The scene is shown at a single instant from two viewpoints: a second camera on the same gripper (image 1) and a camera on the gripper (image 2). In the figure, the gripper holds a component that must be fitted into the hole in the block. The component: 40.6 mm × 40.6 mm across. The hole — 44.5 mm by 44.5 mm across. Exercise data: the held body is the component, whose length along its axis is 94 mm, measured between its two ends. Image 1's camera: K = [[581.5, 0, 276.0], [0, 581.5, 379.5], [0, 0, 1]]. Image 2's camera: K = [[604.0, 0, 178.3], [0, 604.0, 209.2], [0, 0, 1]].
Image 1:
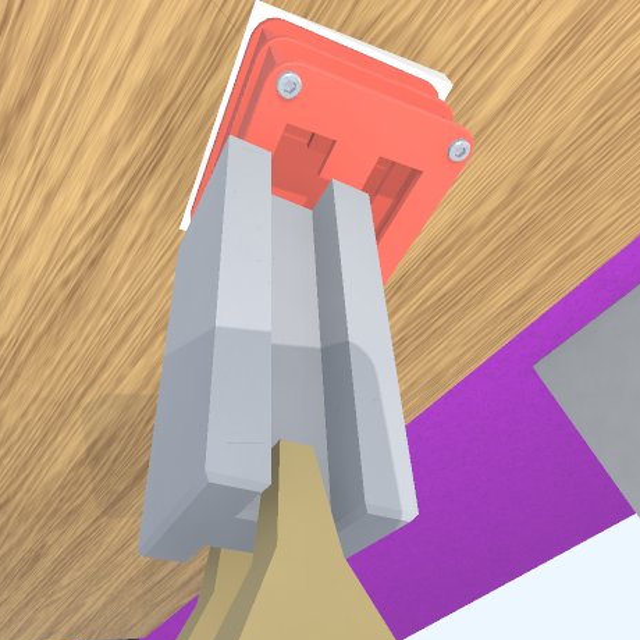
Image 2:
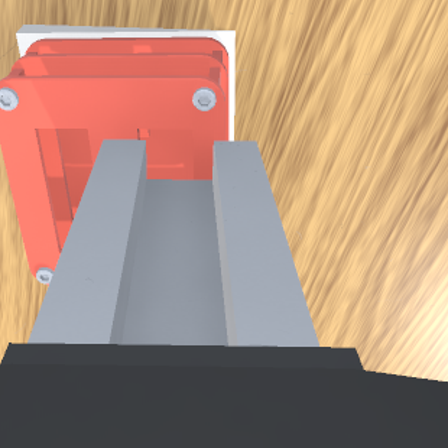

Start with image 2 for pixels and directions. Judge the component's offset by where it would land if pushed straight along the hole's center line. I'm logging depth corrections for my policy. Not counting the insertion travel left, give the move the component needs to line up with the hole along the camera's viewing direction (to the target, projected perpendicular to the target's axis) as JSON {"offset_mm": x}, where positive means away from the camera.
{"offset_mm": 7.0}
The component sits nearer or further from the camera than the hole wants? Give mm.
Nearer, 7.0 mm.
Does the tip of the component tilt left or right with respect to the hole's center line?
left
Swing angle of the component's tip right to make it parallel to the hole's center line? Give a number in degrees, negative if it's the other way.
3
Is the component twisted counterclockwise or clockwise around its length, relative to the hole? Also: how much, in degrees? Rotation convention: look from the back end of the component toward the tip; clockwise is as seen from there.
2 degrees clockwise
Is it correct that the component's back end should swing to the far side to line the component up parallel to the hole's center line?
yes
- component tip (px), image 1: (269, 219)
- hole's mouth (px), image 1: (323, 214)
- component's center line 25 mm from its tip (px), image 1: (269, 282)
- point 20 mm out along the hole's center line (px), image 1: (338, 254)
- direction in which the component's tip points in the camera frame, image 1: [-0.01, -0.81, 0.58]
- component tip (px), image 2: (179, 207)
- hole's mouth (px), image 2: (120, 196)
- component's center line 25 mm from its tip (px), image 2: (178, 251)
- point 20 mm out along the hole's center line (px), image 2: (106, 236)
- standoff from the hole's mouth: 8.2 mm
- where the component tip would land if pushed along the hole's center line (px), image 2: (182, 191)
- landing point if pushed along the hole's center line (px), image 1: (265, 204)
